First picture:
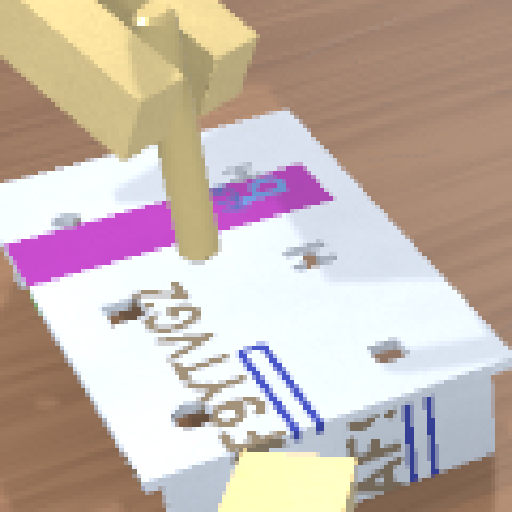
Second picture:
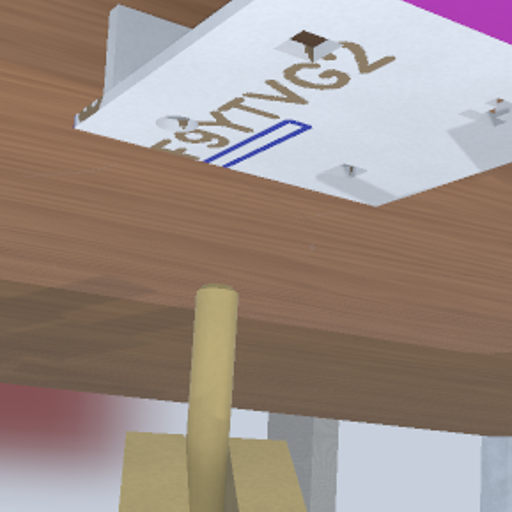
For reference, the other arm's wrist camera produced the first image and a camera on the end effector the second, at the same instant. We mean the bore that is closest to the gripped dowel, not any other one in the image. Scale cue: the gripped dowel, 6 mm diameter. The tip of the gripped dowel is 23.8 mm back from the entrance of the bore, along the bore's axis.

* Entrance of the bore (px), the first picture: (192,415)
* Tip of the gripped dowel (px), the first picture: (200,254)
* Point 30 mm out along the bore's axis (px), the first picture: (162,242)
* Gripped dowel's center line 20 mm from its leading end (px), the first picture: (176,130)
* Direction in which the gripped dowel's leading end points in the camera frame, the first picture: [0.03, 0.82, 0.57]
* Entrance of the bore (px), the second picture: (177,124)
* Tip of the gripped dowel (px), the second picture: (217,287)
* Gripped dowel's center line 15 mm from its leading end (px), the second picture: (210,392)
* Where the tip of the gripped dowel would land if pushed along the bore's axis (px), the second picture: (227,126)
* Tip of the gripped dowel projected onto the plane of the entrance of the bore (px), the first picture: (222,388)

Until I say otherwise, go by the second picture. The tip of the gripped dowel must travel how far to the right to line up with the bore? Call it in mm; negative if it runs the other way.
-7

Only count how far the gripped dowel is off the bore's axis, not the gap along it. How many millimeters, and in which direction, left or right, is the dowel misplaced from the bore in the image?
7 mm, right

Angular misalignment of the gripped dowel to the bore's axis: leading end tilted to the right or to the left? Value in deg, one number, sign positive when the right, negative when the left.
1

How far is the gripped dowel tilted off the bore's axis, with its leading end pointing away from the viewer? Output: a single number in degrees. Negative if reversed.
1

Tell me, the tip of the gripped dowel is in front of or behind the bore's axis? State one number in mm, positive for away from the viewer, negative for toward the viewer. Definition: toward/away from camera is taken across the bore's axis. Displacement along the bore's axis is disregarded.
0
